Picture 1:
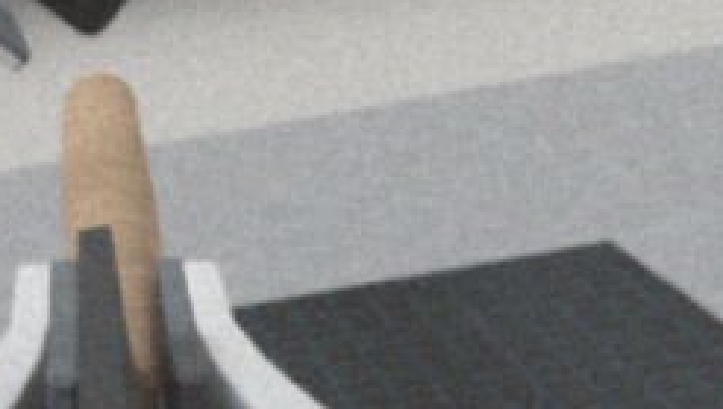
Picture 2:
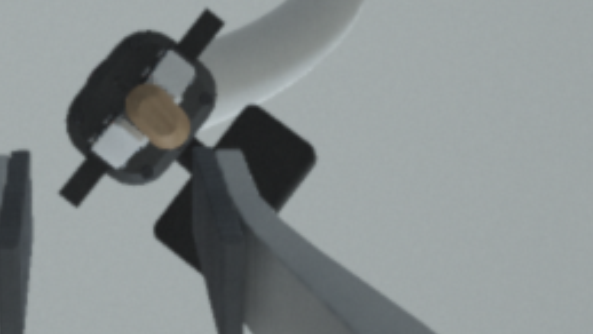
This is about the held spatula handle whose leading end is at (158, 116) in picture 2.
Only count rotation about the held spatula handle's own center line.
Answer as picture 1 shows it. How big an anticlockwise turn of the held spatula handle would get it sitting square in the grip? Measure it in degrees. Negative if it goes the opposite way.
-8
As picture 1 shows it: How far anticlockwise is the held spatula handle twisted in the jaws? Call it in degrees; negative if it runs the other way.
8
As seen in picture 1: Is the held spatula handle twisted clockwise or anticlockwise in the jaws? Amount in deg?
Anticlockwise, 8°
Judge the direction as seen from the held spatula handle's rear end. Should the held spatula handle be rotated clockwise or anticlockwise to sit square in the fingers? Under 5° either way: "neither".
Clockwise
